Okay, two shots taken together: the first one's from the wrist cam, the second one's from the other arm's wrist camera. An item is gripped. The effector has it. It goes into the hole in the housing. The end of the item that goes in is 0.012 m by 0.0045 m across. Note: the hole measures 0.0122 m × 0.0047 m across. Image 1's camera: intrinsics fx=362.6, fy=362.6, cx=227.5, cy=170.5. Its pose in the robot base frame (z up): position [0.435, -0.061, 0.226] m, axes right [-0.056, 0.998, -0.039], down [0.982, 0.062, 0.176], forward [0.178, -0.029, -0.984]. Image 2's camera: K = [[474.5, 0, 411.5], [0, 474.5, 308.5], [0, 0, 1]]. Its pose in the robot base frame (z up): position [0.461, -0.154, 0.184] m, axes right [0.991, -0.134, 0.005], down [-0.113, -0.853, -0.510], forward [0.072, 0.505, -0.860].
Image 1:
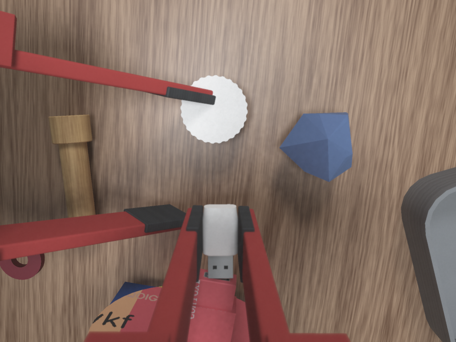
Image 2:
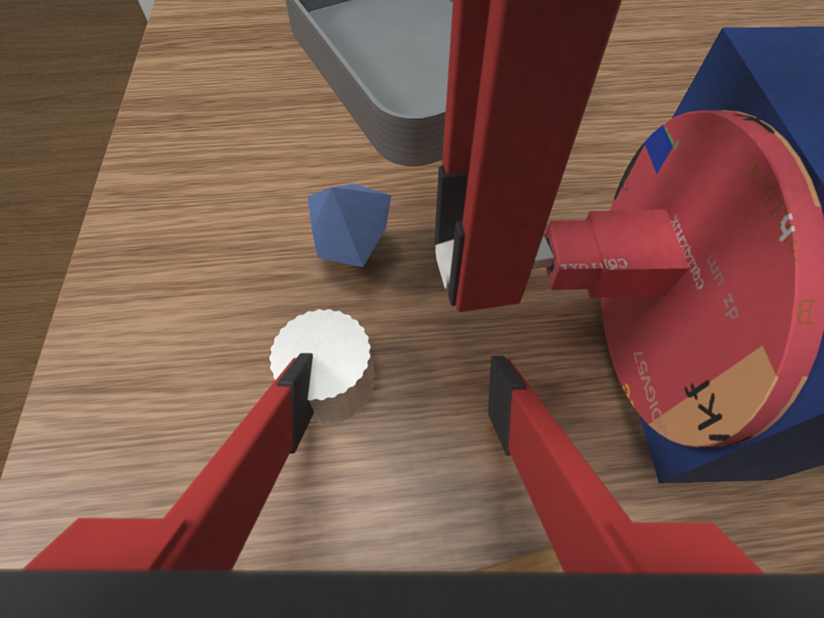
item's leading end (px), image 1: (220, 276)
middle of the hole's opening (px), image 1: (217, 276)
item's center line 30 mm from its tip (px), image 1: (220, 216)
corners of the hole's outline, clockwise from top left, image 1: (205, 272), (229, 276), (229, 281), (204, 276)
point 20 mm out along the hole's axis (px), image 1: (223, 238)
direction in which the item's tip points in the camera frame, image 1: [0.00, 0.99, 0.14]
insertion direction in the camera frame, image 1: [-0.16, 0.97, 0.18]
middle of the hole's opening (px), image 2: (549, 255)
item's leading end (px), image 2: (546, 247)
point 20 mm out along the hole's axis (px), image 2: (488, 256)
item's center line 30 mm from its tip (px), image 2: (455, 264)
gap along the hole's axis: 1.2 mm
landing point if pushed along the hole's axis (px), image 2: (550, 247)
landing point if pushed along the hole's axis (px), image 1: (220, 278)
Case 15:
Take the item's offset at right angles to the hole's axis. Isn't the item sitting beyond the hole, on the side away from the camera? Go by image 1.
No
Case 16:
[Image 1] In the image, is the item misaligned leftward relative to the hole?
No
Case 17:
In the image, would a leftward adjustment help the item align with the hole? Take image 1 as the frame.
Yes
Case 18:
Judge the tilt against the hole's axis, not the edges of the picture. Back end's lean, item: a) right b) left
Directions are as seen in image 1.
b
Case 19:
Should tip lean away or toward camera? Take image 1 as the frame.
away
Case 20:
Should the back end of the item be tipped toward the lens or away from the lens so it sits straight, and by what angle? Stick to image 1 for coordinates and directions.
Toward the lens, 2°
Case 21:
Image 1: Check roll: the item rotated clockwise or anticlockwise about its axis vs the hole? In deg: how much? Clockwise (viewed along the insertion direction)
anticlockwise, 3°
